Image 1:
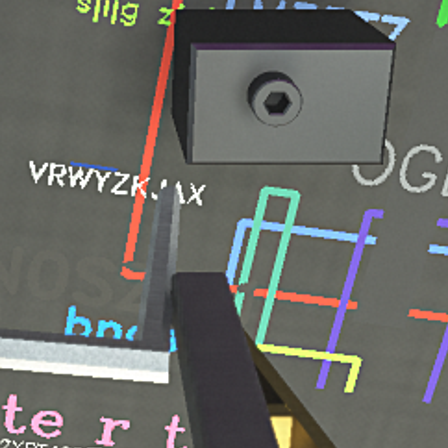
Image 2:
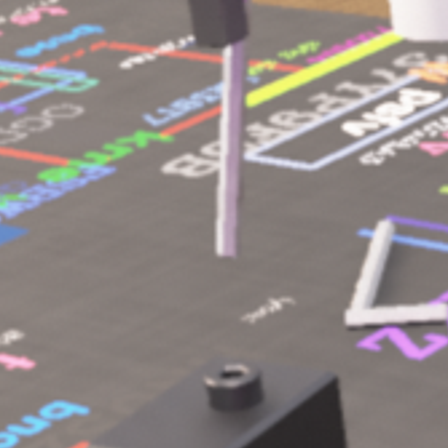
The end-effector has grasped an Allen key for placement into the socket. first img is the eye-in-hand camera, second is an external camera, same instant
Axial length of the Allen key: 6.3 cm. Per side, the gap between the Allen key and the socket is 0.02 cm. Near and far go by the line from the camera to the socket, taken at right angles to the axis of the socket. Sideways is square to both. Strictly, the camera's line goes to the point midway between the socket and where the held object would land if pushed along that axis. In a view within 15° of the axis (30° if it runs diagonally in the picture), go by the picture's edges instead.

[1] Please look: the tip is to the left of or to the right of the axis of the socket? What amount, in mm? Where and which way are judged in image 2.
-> right, 2.8 mm

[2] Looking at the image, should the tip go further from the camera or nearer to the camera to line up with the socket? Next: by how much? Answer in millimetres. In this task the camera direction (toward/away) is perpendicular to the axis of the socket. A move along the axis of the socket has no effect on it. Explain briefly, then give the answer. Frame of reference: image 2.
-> Image 2: tip at (228,254), socket at (232,372)
Image 1: tip at (169,195), socket at (277,103)
Let g be the gap along the axis, d the offset away from image 2's camera, and s the offset to the right in image 2
s ≈ 2.8 mm
In image 2 it looks 22.6 mm out along the axis: 0.92 g + 0.39 d = 22.6
In image 1 it looks -27.9 mm across the axis (right is positive): -1.0 d - 0.04 s = -27.9
Solving: g = 12.8 mm, d = 27.8 mm
Final answer: nearer, 27.8 mm

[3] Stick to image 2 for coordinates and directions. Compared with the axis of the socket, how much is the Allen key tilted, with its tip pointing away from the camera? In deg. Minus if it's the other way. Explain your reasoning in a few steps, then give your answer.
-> If it were straight, the Allen key would be seen about 70° from end-on
It's seen about 73° from end-on
Its tail end leans 73 - 70 = 3° further from the camera, so its tip points nearer to the camera
Final answer: -3

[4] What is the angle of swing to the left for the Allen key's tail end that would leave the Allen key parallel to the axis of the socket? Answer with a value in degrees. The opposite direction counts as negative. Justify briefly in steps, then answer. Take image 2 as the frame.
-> Tip at (228,254)
30 mm back along its center line: (235,102)
If it were straight, that would be at (206,105)
The difference has a component of 29.3 px to the right
At about 5.32 px/mm, that's 29.3 / 5.32 = 5.5 mm
Its tail end leans asin(5.5 / 30) = 11° that way, so its tip points to the left
Final answer: 11
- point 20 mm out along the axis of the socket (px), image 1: (302,141)
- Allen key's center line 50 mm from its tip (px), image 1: (154,319)
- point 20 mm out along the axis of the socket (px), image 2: (216,272)
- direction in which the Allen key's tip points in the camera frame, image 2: [-0.06, 0.91, 0.41]
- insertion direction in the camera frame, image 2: [0.11, 0.88, 0.47]
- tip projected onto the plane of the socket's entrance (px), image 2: (238,316)
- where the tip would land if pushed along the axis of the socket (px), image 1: (162,167)
